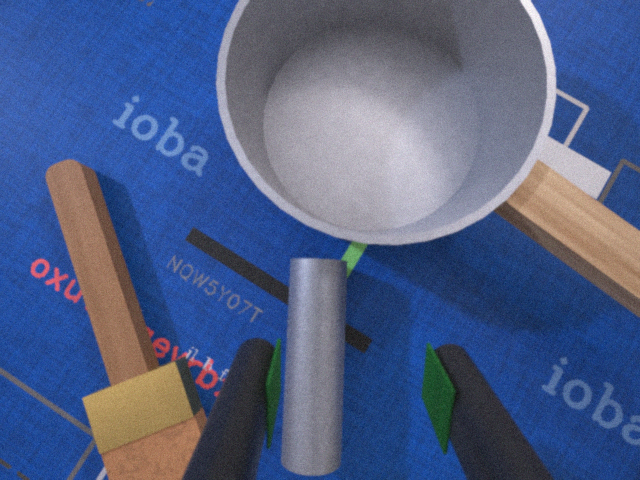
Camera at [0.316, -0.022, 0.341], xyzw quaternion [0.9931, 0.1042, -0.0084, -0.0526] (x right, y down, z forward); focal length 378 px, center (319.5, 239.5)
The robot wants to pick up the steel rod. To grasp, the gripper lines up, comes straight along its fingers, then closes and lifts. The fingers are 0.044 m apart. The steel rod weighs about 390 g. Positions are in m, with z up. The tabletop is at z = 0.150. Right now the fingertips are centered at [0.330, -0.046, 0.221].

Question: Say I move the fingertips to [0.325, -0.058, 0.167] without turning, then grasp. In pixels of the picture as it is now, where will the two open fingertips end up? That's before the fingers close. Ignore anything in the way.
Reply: [276, 362] and [375, 365]

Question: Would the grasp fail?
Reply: No.

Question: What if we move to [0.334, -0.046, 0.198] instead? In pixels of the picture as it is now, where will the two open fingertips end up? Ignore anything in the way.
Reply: [297, 353] and [416, 357]
